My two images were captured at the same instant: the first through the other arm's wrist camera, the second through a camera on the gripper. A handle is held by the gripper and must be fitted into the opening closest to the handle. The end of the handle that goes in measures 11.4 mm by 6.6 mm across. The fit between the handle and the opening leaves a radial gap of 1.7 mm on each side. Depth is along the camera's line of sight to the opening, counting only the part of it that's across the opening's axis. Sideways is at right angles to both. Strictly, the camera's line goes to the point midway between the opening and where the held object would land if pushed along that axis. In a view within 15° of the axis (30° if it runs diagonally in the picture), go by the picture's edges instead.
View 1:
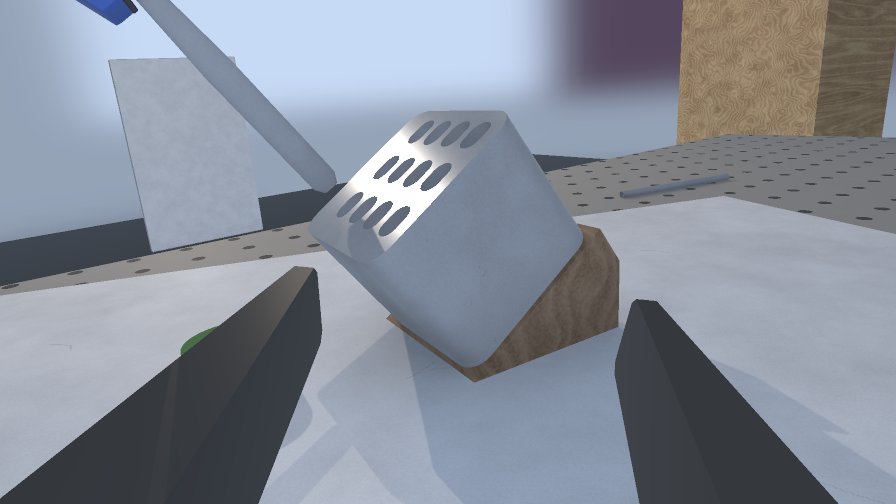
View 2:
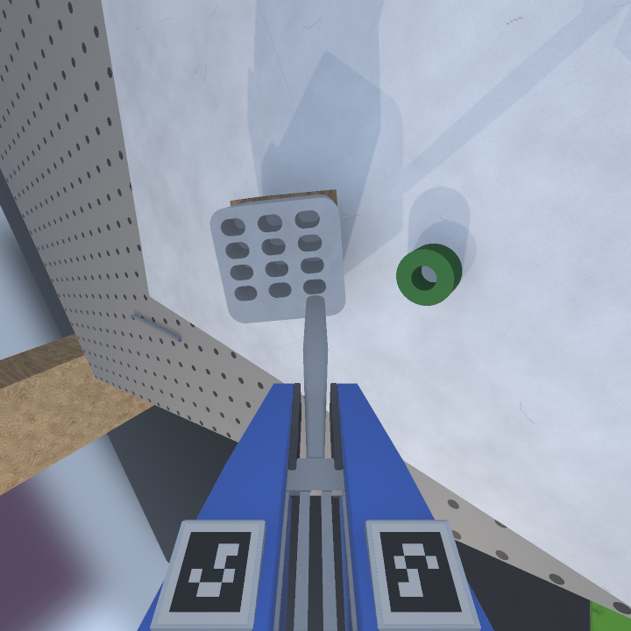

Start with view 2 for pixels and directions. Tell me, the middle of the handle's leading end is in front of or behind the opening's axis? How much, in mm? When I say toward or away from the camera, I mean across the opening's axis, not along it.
behind, 4.5 mm
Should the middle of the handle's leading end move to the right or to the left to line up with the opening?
left
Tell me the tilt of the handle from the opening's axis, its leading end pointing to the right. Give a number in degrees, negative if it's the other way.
-0.7
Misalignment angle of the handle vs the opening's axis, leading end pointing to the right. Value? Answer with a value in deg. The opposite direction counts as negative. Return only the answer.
-0.7
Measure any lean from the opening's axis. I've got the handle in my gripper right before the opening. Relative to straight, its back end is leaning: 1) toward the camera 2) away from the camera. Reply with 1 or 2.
2
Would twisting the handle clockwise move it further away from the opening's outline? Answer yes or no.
Yes
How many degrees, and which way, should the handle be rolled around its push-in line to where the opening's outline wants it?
5.9° counterclockwise.
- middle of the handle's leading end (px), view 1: [330, 187]
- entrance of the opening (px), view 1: [349, 204]
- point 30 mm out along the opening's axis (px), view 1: [300, 150]
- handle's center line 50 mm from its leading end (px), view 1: [239, 91]
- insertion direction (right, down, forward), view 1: [0.55, 0.66, 0.51]
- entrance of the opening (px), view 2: [314, 286]
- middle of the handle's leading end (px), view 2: [315, 298]
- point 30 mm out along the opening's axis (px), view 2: [313, 302]
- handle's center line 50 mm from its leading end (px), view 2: [315, 338]
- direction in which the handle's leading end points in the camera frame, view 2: [0.00, -0.43, 0.90]
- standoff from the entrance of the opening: 9.5 mm
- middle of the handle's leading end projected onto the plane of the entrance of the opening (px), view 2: [315, 293]
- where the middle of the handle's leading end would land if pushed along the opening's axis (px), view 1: [345, 203]
